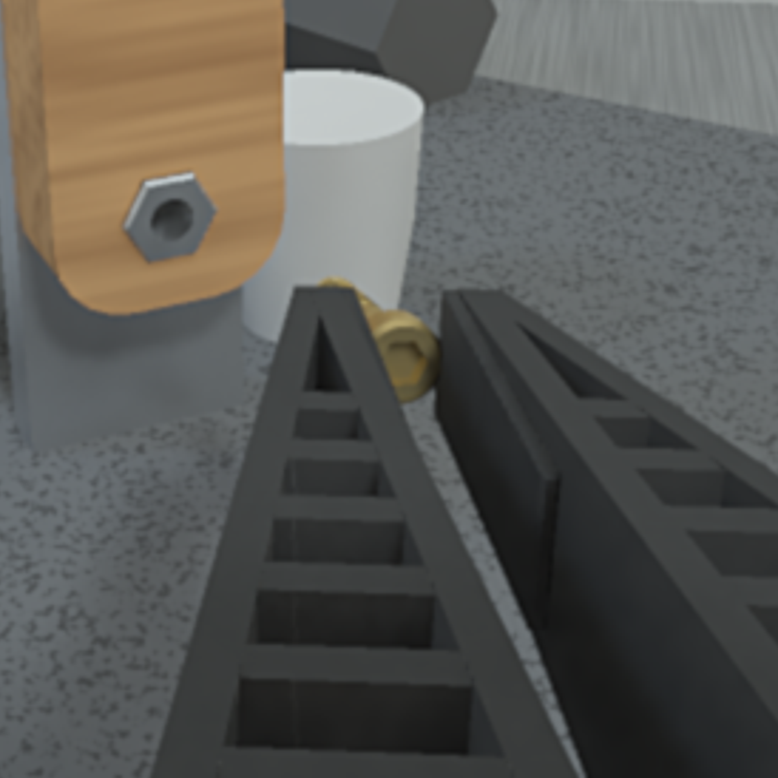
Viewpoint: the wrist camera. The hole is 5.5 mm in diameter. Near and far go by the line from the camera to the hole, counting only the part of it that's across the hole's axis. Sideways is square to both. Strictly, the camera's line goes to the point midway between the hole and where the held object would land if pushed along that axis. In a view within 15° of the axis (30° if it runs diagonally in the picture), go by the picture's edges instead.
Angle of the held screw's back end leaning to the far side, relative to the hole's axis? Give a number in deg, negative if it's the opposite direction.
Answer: -15.7
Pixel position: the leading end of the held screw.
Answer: (332, 299)
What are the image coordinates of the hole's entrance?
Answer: (172, 220)
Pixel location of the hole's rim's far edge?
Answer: (186, 233)
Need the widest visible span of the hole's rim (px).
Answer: 46
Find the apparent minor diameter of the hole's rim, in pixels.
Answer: 39
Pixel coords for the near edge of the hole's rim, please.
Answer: (157, 206)
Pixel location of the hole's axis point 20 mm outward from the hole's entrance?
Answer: (243, 291)
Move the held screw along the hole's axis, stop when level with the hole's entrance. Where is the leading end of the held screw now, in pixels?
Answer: (201, 180)
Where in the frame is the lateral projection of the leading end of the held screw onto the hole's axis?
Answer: (297, 345)
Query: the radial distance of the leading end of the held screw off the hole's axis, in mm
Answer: 5.9
